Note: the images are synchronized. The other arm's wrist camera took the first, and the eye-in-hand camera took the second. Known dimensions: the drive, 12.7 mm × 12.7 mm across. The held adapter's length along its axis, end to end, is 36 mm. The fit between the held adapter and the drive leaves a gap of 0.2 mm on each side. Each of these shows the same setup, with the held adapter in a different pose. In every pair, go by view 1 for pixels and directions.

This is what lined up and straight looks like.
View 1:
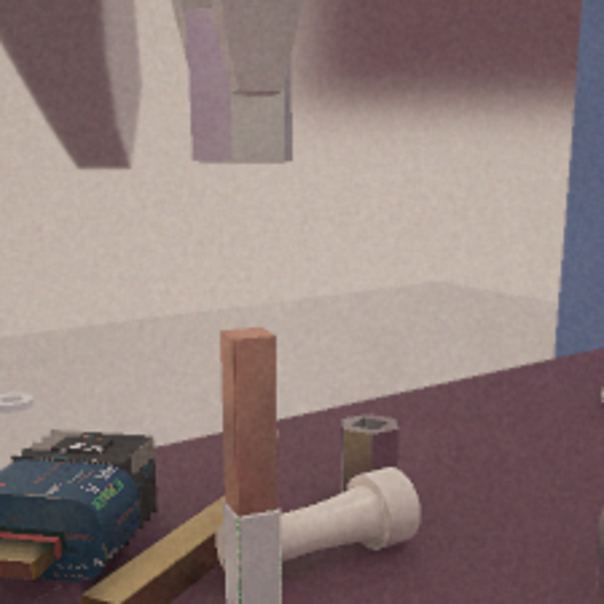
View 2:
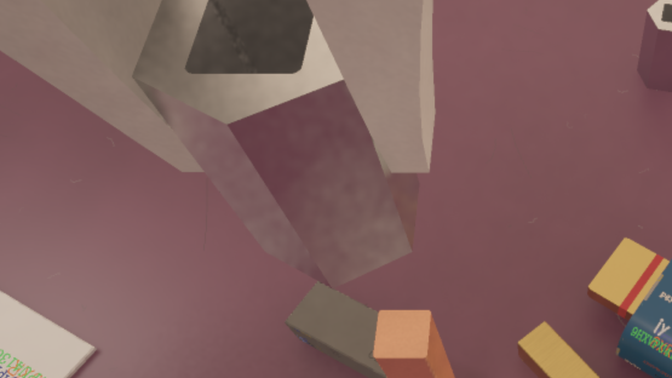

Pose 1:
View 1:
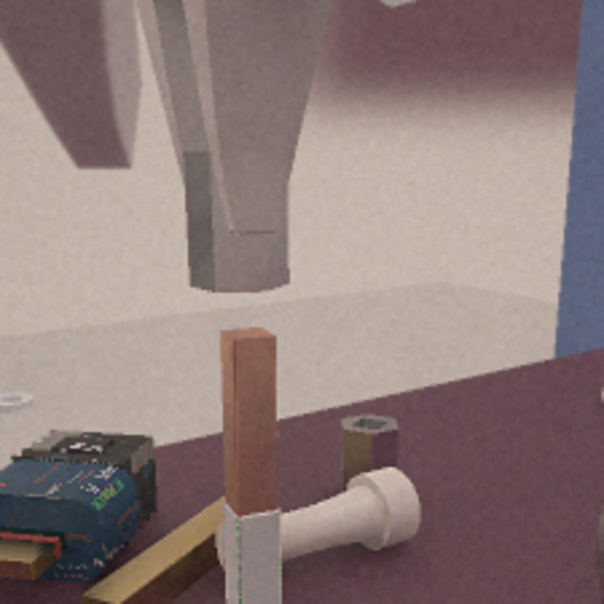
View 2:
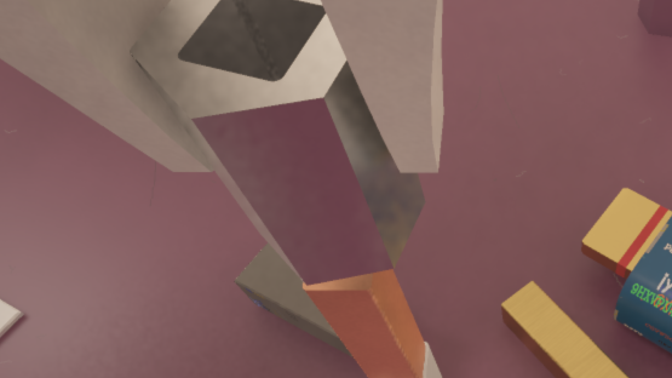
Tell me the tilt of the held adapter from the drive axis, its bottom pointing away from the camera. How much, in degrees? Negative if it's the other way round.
0
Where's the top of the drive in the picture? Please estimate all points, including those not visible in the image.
x=247, y=333
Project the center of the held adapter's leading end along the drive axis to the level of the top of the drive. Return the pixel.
x=241, y=330
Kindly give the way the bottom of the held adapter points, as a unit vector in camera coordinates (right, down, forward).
[0.00, 0.96, 0.28]

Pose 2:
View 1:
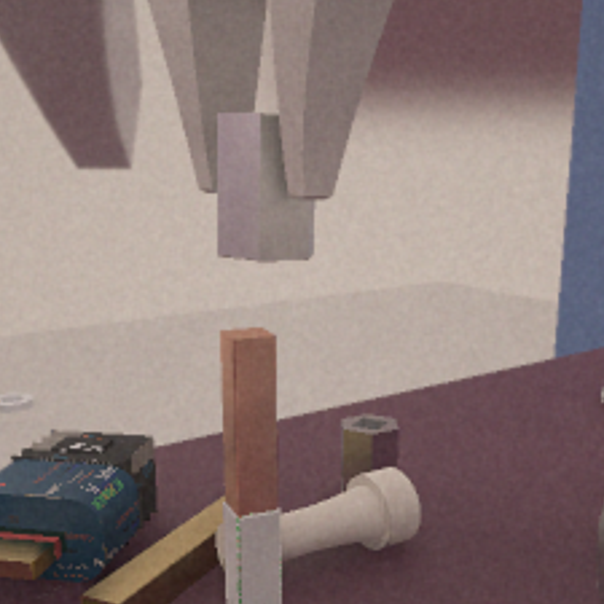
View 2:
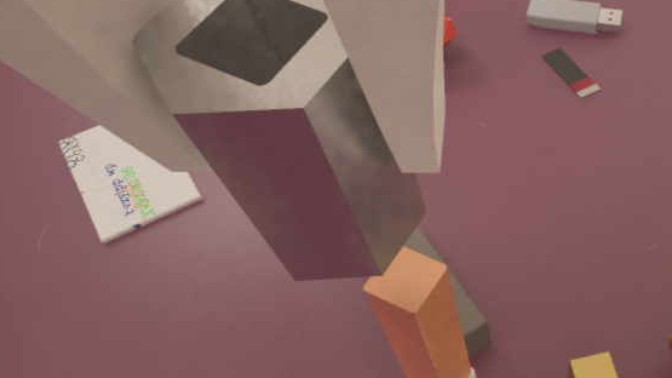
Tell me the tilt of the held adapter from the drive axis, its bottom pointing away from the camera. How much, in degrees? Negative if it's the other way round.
-2
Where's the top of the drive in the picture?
x=247, y=333
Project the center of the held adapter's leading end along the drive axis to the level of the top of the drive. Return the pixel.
x=267, y=334
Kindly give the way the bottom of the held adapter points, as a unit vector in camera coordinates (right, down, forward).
[-0.04, 0.97, 0.25]
